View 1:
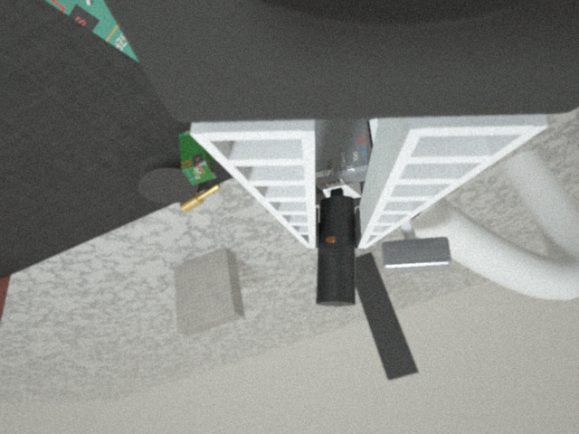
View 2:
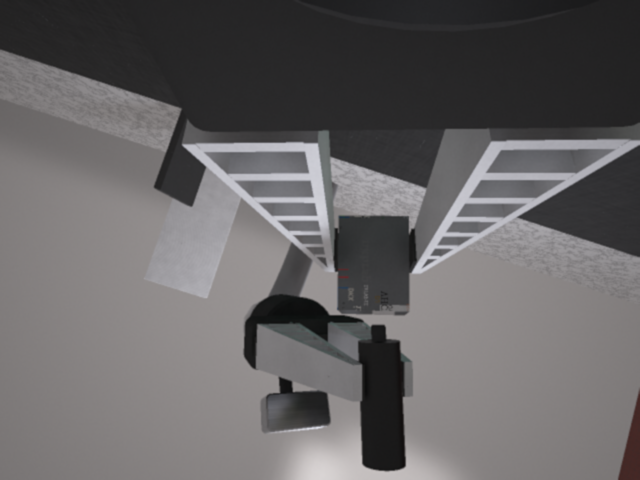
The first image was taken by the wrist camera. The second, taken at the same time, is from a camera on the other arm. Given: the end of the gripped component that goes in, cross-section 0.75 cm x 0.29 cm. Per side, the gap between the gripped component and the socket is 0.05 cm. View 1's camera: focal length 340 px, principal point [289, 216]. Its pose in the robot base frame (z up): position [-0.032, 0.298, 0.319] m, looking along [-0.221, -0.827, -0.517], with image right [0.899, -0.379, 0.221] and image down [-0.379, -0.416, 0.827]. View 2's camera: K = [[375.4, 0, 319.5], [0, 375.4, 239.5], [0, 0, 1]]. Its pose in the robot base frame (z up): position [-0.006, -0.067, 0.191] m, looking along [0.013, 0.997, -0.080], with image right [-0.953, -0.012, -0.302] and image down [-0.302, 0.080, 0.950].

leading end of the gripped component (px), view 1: [336, 189]
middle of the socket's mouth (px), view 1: [333, 181]
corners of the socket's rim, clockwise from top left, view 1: [325, 181], [338, 178], [341, 181], [327, 184]
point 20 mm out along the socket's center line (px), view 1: [334, 211]
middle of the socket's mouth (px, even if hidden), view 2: [382, 313]
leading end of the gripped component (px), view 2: [378, 324]
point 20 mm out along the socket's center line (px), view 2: [382, 354]
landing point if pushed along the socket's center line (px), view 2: [378, 313]
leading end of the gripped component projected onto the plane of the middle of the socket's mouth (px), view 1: [336, 180]
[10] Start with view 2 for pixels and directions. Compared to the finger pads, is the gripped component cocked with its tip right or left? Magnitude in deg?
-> left, 2 deg
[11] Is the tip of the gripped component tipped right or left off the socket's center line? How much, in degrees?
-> left, 2 deg
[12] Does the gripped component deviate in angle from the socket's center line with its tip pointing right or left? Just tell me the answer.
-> left
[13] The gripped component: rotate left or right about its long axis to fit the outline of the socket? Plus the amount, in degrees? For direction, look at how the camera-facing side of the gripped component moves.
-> Can't tell exactly from this view: somewhere between 5 deg left and 26 deg right. A closer look or another angle would help.
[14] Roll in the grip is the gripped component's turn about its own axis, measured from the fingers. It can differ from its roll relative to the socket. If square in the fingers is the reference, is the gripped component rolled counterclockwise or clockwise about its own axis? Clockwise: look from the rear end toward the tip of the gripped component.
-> counterclockwise
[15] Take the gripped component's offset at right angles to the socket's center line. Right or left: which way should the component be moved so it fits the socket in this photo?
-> right
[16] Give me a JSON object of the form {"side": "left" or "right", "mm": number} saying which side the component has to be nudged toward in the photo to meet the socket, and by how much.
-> {"side": "right", "mm": 2.3}
